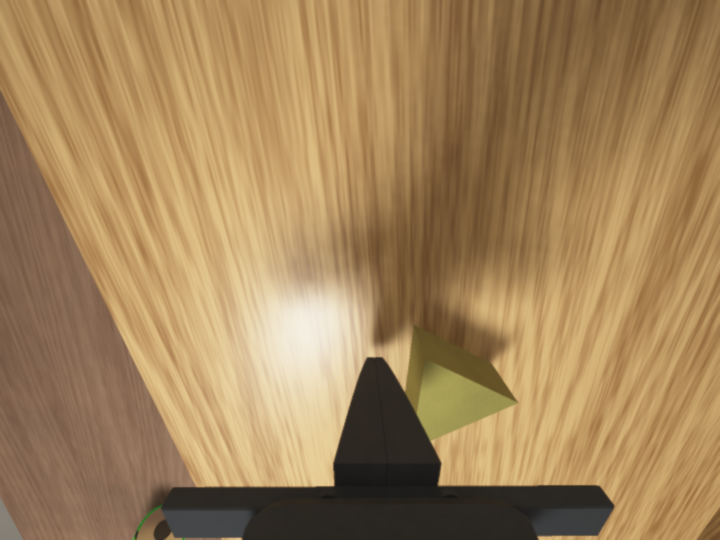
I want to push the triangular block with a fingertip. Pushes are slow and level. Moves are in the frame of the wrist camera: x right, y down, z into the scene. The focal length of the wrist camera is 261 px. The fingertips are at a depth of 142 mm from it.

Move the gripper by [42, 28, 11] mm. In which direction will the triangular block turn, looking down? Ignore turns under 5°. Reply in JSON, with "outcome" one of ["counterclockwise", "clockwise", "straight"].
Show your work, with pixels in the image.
The push goes from [374, 362] to [444, 403].
In the image, it goes mostly right.
The center of mass is at [442, 384]. Projected to the push's height, it's at [440, 379].
The push's line passes below the center of mass.
Pushing right, below the center of mass, turns it counterclockwise.
Answer: {"outcome": "counterclockwise"}
